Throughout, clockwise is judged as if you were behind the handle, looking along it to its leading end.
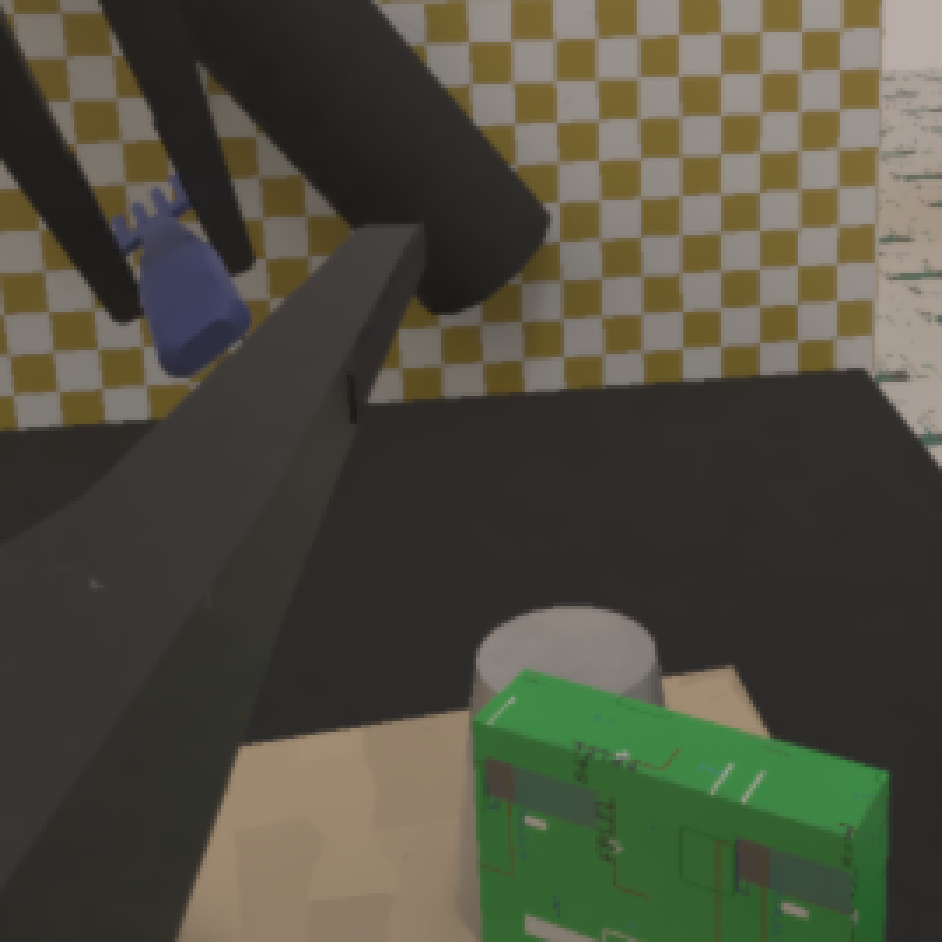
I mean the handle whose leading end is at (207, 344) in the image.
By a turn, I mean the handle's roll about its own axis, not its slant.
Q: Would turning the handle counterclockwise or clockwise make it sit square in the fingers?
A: counterclockwise
